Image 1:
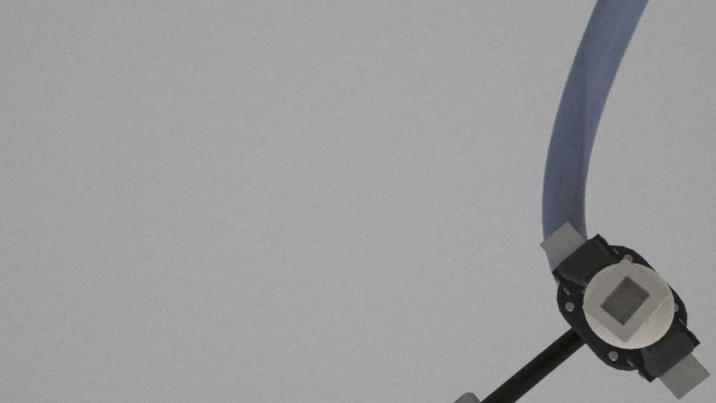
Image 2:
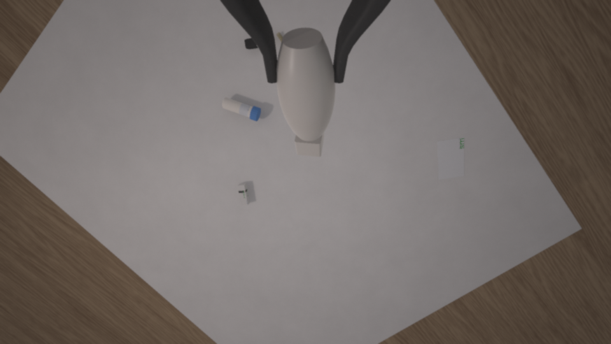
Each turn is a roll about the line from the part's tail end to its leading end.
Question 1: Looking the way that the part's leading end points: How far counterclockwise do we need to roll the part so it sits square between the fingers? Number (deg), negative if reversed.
10

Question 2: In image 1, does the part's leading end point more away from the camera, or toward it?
toward

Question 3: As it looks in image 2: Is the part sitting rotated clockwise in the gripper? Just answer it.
yes
